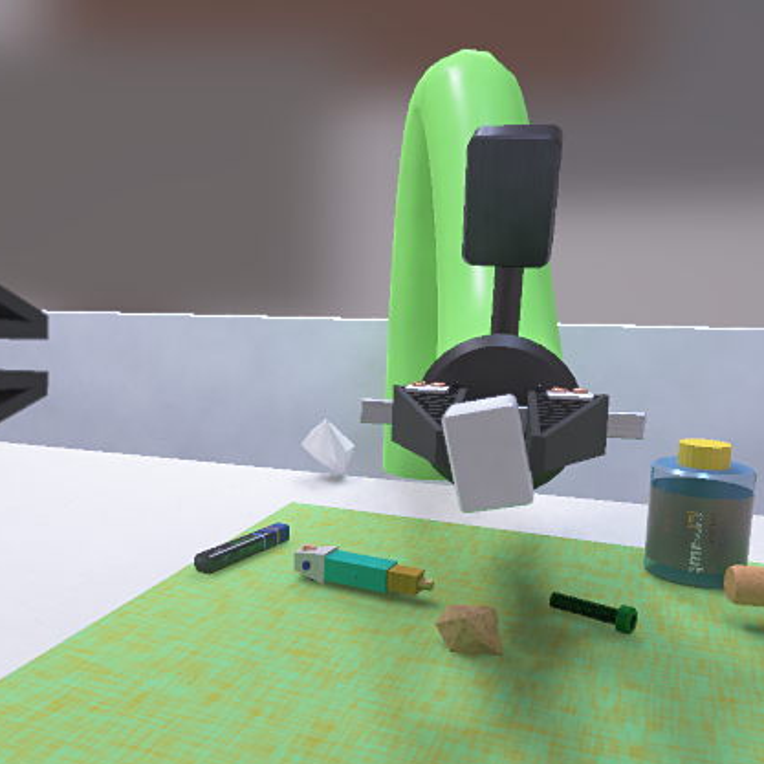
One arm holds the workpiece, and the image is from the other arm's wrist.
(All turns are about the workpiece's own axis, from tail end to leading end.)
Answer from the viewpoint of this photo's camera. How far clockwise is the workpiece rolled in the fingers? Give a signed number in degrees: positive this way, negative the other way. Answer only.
-14
